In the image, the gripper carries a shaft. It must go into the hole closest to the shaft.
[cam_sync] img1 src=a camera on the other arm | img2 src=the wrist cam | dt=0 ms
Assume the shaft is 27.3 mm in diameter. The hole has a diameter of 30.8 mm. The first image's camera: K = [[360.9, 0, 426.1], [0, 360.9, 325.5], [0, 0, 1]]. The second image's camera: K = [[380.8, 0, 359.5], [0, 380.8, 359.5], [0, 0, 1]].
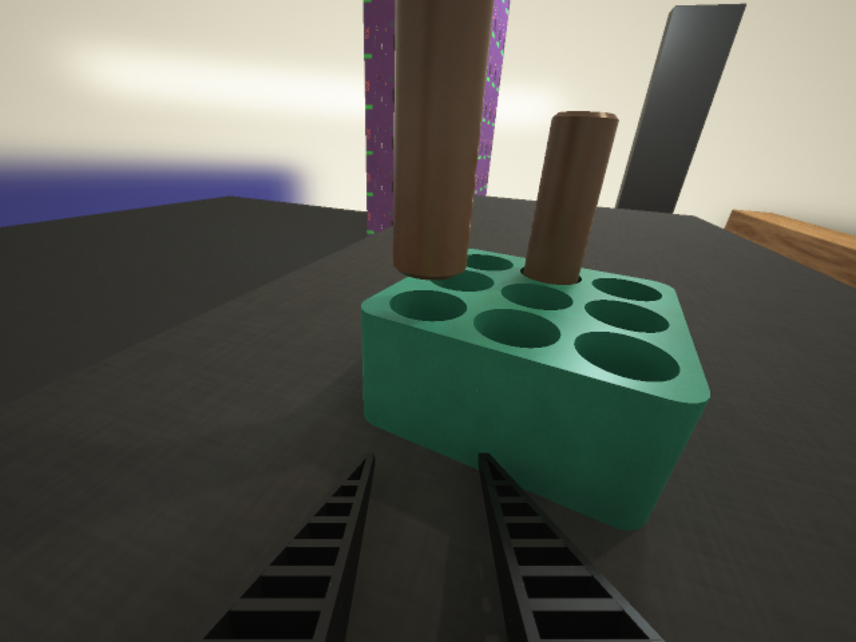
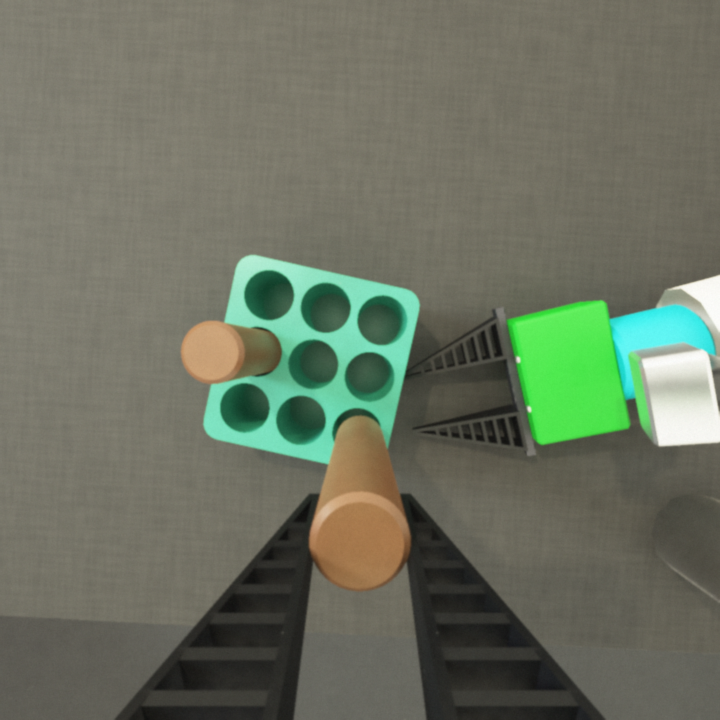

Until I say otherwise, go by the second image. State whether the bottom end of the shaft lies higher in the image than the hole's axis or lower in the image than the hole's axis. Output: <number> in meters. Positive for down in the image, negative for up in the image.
0.000

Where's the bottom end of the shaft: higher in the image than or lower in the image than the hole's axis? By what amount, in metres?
0.000 m

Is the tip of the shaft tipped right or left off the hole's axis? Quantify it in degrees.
0°
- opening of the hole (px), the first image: (428, 304)
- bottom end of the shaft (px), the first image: (429, 269)
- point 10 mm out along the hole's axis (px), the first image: (429, 280)
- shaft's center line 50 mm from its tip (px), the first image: (438, 115)
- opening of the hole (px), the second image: (357, 432)
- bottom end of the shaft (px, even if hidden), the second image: (359, 438)
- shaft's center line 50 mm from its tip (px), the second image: (359, 465)
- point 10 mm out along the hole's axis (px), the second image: (356, 436)
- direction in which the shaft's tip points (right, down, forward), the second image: [0.00, -0.03, 1.00]
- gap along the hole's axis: 0.015 m
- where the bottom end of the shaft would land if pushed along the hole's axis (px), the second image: (359, 432)
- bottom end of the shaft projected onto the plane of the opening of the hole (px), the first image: (426, 305)

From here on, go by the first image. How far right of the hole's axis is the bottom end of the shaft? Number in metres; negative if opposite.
0.000
